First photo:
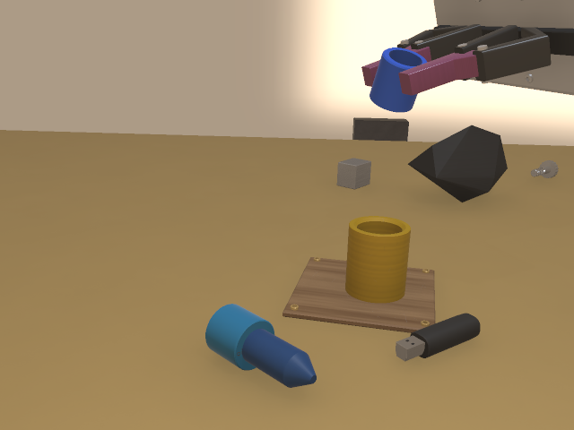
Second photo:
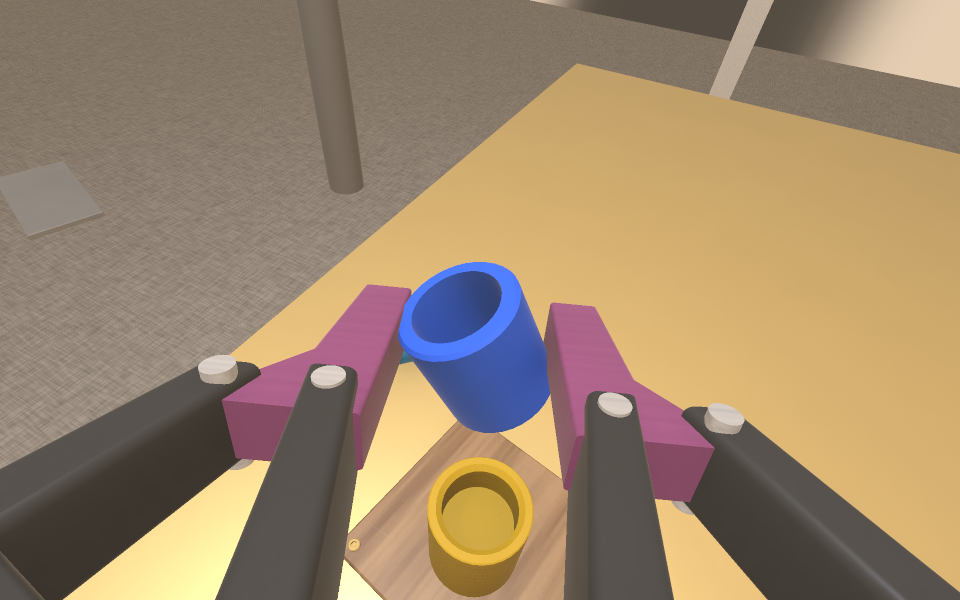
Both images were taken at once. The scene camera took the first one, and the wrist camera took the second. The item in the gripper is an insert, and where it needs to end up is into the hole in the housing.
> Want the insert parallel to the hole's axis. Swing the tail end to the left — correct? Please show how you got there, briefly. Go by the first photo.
Lower end at [391, 100]
20 mm back along its center line: [402, 66]
If it were straight, that would be at [394, 62]
The difference has a component of 8.7 px to the right
At about 1.94 px/mm, that's 8.7 / 1.94 = 4.5 mm
Its tail end leans asin(4.5 / 20) = 13° that way, so its lower end points to the left
=> yes

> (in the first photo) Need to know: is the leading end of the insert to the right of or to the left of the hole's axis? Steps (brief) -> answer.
Lower end at [391, 100], hole at [379, 225]
Gap along the axis ≈ 71.7 mm
Pushed straight in, it lands at [381, 225]
Its miss has a component of 1.9 px to the right
Scale that way ≈ 1.75 px/mm
Offset = 1.9 / 1.75 = 1.1 mm
=> right

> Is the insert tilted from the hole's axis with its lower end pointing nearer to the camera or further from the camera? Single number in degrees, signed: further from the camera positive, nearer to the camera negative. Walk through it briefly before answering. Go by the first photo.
If it were straight, the insert would be seen about 83° from end-on
It's seen about 63° from end-on
Its tail end leans 83 - 63 = 20° nearer to the camera, so its lower end points further from the camera
=> 20
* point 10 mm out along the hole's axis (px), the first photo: [380, 208]
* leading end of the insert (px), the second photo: [499, 382]
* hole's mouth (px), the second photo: [480, 506]
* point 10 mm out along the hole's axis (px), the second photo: [483, 494]
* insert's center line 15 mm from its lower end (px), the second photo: [475, 339]
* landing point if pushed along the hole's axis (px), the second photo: [477, 508]
